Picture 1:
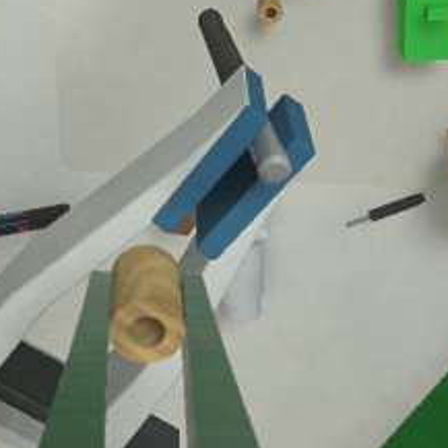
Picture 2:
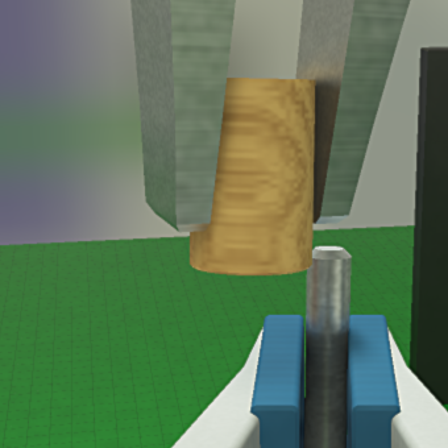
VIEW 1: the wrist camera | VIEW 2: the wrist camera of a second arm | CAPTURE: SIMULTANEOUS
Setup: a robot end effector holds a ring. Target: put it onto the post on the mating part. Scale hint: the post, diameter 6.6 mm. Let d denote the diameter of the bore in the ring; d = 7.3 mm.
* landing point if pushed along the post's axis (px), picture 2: [251, 288]
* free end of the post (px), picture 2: [329, 248]
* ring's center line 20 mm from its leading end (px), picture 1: [147, 326]
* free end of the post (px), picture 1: [276, 172]
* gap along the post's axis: 2.8 mm
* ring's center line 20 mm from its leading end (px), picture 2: [252, 94]
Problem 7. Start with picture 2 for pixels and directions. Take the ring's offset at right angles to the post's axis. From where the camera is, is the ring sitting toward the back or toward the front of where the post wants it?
front
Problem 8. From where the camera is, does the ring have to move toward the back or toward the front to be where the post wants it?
back
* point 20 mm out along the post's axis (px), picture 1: [295, 216]
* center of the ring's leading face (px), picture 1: [145, 273]
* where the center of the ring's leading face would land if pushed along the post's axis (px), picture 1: [144, 266]
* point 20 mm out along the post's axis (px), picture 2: [332, 112]
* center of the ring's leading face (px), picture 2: [251, 265]
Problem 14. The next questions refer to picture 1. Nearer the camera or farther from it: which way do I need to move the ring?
Nearer the camera.
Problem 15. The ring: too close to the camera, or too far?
Too far
